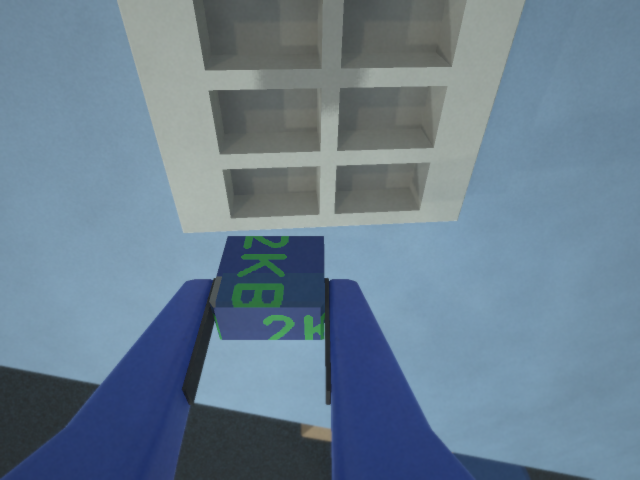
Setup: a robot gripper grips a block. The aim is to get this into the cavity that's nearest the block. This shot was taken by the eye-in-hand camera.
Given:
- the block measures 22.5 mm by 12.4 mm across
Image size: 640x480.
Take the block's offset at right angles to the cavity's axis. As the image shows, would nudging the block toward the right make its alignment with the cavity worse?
Yes

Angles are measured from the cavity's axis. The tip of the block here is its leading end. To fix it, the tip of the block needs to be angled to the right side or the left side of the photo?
It needs to be angled to the left side.

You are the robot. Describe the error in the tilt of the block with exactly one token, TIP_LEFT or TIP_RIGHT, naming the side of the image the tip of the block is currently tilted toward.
TIP_RIGHT

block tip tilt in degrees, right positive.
5

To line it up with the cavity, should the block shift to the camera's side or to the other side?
the camera's side

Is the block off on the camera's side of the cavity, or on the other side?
the other side
